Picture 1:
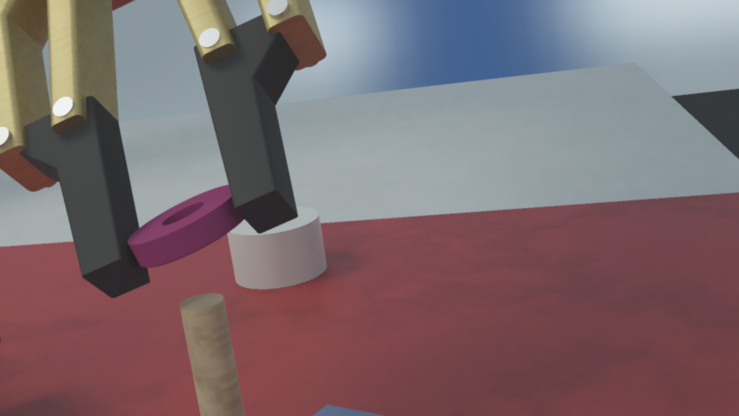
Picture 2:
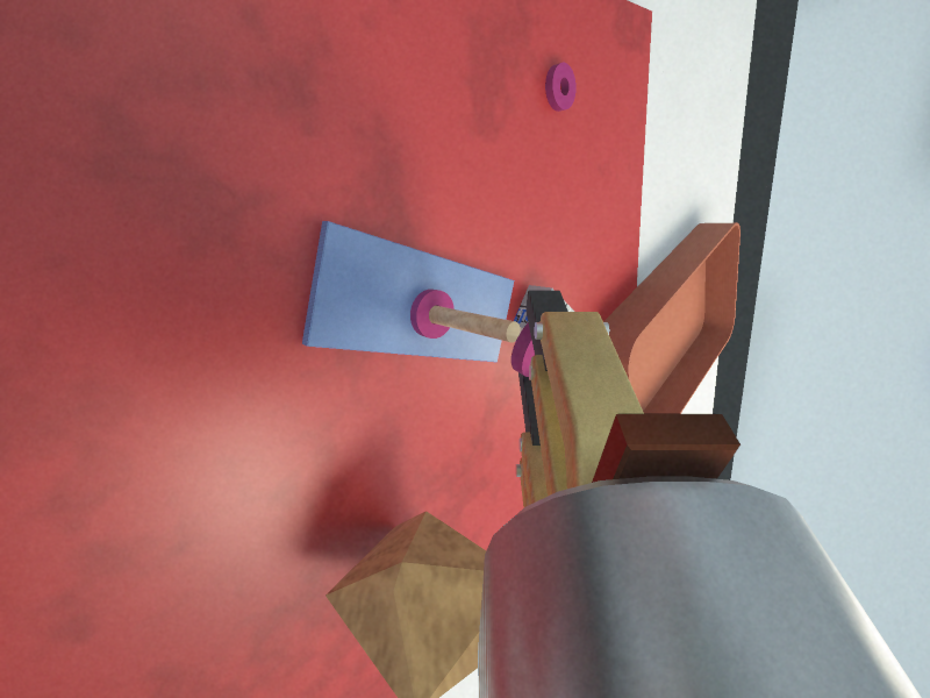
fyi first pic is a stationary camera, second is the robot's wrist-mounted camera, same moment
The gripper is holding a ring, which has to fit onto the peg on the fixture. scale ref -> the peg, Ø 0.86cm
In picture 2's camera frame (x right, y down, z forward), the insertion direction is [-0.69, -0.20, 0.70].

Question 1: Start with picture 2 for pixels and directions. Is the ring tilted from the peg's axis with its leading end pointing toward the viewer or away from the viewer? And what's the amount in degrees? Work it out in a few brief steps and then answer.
Leading end at x=529, y=342
10 mm back along its center line: x=552, y=354
If it were straight, that would be at x=552, y=348
The difference has a component of 2.9 px away from the viewer
At about 1.53 px/mm, that's 2.9 / 1.53 = 1.9 mm
Its tail end leans asin(1.9 / 10) = 11° that way, so its leading end points toward the viewer
Answer: 11 degrees toward

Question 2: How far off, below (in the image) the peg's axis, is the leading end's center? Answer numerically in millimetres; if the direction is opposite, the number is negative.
2.5

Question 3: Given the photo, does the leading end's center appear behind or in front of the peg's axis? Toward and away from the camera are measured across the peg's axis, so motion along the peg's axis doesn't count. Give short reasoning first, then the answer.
Picture 2: leading end at x=529, y=342, peg at x=513, y=332
Picture 1: leading end at x=195, y=237, peg at x=201, y=301
Let g be the gap along the axis, d the offset away from picture 2's camera, and s the offset downward in picture 2
s ≈ 2.5 mm
In picture 2 it looks 6.9 mm out along the axis: 0.78 g + 0.62 d - 0.01 s = 6.9
In picture 1 it looks 12.4 mm out along the axis: 0.95 g - 0.22 d + 0.24 s = 12.4
Solving: g = 11.6 mm, d = -3.5 mm
Answer: In front

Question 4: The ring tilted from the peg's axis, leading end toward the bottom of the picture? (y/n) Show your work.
Leading end at x=529, y=342
10 mm back along its center line: x=552, y=354
If it were straight, that would be at x=552, y=348
The difference has a component of 6.4 px toward the bottom of the picture
At about 2.79 px/mm, that's 6.4 / 2.79 = 2.3 mm
Its tail end leans asin(2.3 / 10) = 13° that way, so its leading end points toward the top of the picture
Answer: No
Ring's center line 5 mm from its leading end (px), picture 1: x=183, y=214
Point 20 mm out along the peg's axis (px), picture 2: x=555, y=341
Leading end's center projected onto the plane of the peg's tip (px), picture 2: x=506, y=336
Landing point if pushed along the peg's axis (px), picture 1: x=205, y=293

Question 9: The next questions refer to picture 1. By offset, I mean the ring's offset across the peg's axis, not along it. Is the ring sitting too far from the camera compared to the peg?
Yes

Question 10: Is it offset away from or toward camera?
Away
